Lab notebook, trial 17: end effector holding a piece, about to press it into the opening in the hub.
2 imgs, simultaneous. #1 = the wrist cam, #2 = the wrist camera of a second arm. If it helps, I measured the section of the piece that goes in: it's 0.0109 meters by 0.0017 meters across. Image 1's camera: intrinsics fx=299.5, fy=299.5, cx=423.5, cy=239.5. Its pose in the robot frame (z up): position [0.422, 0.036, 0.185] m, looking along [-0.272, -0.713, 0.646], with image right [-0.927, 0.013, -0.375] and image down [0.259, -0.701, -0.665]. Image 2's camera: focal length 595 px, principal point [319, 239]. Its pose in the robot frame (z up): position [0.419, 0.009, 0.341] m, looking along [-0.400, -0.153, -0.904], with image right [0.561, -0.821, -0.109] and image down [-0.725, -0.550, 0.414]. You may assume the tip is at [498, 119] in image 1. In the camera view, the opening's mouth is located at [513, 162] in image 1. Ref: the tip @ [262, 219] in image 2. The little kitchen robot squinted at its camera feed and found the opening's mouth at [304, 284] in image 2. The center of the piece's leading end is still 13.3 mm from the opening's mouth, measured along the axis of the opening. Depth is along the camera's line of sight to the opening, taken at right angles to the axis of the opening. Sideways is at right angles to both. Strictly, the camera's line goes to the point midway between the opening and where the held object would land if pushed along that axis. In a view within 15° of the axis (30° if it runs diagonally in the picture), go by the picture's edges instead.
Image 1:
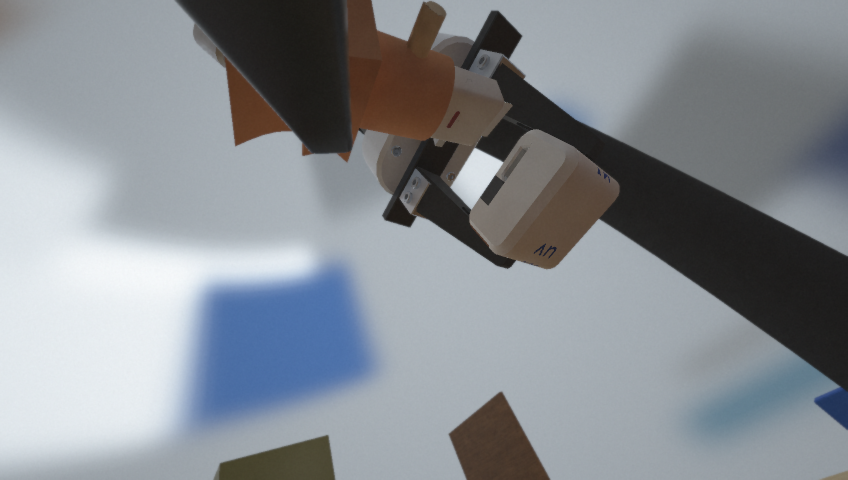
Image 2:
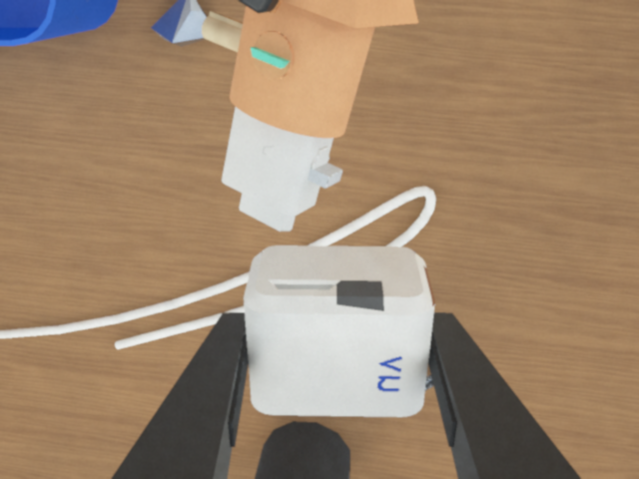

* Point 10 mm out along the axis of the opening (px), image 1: [491, 148]
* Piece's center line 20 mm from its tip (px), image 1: [429, 100]
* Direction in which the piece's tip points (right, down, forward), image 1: [0.89, 0.03, 0.45]
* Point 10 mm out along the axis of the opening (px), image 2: [303, 236]
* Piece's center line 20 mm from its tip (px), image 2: [288, 108]
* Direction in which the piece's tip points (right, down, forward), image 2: [-0.25, 0.84, 0.48]
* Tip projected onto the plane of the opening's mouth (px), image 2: [265, 284]
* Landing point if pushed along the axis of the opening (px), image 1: [528, 140]
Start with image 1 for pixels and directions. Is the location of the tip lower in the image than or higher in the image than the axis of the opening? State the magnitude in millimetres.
7.0 mm higher
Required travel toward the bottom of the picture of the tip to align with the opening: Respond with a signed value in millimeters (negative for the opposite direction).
7.0
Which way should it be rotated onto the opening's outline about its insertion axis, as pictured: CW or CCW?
CCW
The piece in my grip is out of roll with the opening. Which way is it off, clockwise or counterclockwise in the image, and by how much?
Clockwise, by 29°.
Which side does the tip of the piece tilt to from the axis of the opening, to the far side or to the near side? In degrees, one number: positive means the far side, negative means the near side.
0
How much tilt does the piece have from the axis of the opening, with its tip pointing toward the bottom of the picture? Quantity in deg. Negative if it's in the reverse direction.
-14
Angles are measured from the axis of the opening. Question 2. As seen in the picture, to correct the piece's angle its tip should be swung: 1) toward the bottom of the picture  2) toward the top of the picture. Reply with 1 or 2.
1
